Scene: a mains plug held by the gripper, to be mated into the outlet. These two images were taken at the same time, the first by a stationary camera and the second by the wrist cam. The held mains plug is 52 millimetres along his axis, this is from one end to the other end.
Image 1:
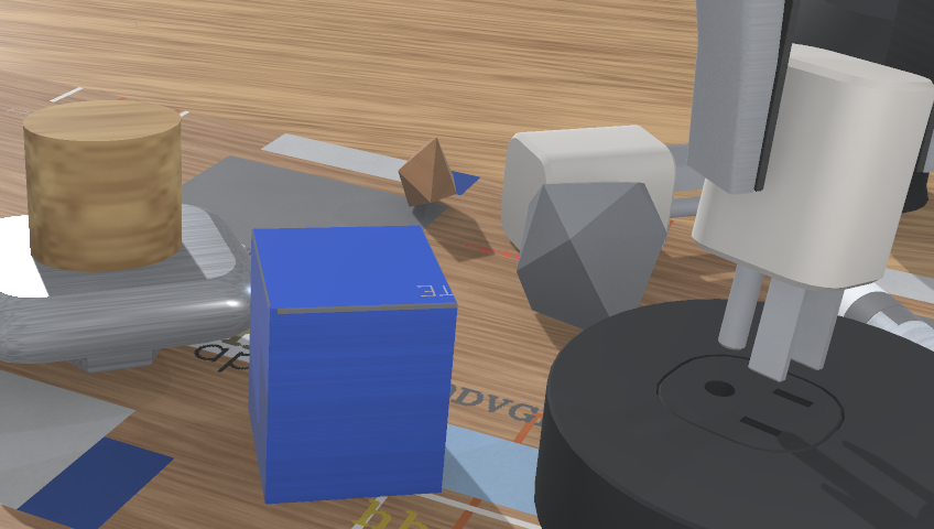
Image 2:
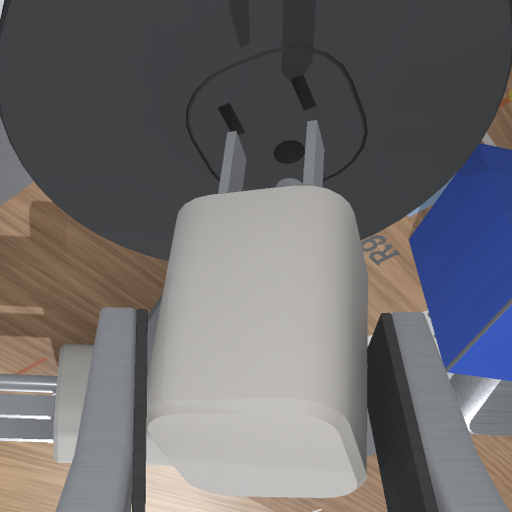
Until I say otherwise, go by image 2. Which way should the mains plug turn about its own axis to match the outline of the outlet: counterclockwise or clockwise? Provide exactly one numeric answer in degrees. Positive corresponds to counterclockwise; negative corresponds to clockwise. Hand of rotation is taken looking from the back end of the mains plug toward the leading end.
+7
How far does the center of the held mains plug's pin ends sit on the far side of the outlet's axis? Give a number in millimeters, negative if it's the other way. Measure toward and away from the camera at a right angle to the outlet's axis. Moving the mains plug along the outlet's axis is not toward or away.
0
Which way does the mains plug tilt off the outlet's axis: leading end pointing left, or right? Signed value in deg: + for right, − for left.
+10
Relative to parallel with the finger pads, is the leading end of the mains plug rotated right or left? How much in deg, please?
Right, 9°
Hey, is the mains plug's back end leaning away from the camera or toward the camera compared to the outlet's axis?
Away
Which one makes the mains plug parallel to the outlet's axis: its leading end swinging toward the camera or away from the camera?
Away
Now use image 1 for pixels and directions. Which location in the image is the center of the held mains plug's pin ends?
(759, 358)
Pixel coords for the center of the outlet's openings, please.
(750, 400)
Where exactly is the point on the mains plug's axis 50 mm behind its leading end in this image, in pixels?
(835, 71)
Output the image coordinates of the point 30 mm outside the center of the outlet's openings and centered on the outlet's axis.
(780, 244)
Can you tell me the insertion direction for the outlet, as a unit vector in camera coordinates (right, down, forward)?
[-0.08, 0.90, 0.43]
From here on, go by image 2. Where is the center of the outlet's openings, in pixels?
(277, 128)
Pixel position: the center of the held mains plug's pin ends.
(282, 161)
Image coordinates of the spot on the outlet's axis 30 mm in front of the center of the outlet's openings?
(298, 262)
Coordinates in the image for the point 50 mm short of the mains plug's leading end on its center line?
(256, 447)
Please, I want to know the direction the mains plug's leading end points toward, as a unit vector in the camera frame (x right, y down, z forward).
[0.13, -0.81, 0.57]
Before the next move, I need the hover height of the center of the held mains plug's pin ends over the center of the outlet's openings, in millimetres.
9 mm
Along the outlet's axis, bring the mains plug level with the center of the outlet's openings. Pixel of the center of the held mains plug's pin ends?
(277, 127)
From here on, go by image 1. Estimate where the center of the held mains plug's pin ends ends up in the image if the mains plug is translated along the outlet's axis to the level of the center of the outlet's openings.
(751, 401)
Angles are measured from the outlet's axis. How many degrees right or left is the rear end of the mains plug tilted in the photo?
4° right.
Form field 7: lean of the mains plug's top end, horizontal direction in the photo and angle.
Right, 4°
